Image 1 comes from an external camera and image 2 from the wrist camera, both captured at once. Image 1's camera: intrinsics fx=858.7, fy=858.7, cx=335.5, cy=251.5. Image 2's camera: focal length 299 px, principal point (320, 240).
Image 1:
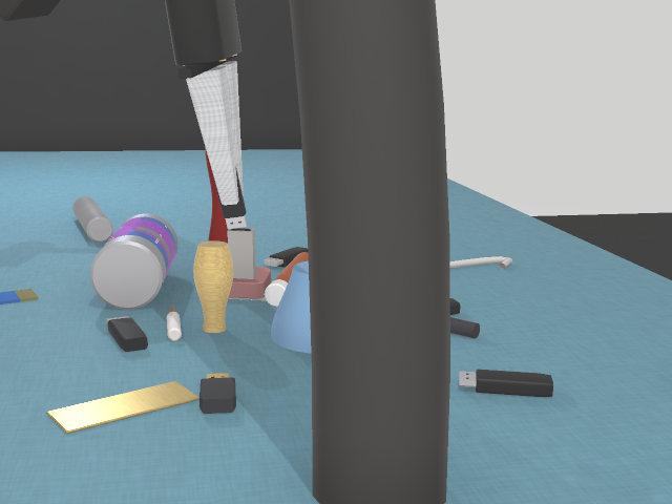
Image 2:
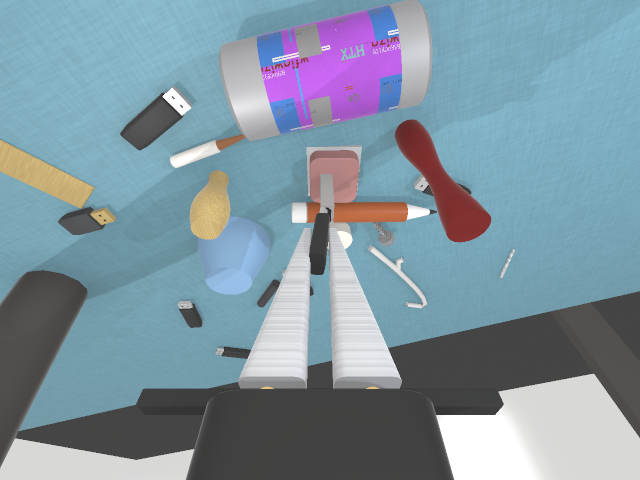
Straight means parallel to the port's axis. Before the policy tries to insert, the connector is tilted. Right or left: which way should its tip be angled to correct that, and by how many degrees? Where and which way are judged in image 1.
Left, 11 degrees
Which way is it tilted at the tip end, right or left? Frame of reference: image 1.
right
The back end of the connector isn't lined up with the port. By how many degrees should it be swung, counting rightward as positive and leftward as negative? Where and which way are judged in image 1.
+11°
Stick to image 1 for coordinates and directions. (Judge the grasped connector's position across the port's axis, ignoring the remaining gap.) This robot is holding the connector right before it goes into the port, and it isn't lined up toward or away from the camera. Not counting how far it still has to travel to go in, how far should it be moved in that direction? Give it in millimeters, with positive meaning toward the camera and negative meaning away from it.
-1.9 mm
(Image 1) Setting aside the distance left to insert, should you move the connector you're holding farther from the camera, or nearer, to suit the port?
Farther
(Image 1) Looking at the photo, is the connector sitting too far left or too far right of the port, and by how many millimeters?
Too far left, 2.4 mm
